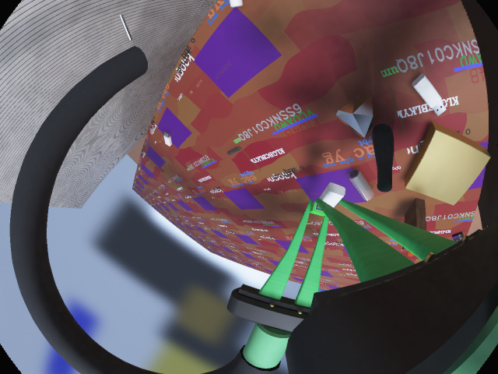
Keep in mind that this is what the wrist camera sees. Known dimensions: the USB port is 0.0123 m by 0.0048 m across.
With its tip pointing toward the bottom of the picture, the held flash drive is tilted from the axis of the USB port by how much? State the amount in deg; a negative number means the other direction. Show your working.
Tip at (322, 207)
30 mm back along its center line: (333, 194)
If it were straight, that would be at (329, 204)
The difference has a component of 10.4 px toward the top of the picture
At about 1.12 px/mm, that's 10.4 / 1.12 = 9.3 mm
Its back end leans asin(9.3 / 30) = 18° that way, so its tip points toward the bottom of the picture
=> 18
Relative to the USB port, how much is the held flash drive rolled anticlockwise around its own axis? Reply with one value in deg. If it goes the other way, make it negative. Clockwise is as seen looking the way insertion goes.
-3
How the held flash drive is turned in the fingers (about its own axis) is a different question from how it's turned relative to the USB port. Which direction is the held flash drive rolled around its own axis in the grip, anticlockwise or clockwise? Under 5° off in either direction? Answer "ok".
clockwise
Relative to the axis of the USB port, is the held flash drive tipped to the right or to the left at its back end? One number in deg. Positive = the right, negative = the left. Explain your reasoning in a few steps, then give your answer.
Tip at (322, 207)
30 mm back along its center line: (333, 194)
If it were straight, that would be at (329, 204)
The difference has a component of 4.9 px to the right
At about 1.05 px/mm, that's 4.9 / 1.05 = 4.7 mm
Its back end leans asin(4.7 / 30) = 9° that way, so its tip points to the left
=> 9
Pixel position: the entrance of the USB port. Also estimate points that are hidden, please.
(321, 208)
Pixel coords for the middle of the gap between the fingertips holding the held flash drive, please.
(327, 199)
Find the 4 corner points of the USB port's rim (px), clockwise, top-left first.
(316, 204), (327, 207), (326, 211), (315, 208)
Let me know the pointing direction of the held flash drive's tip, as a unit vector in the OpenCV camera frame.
[0.01, 0.51, 0.86]
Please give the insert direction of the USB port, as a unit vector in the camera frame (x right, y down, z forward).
[0.17, 0.21, 0.96]
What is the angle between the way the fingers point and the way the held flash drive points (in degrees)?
41
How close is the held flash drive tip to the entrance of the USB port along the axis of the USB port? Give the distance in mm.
Can't tell exactly from nearly end-on: about 0 to 18 mm. A side view would help.
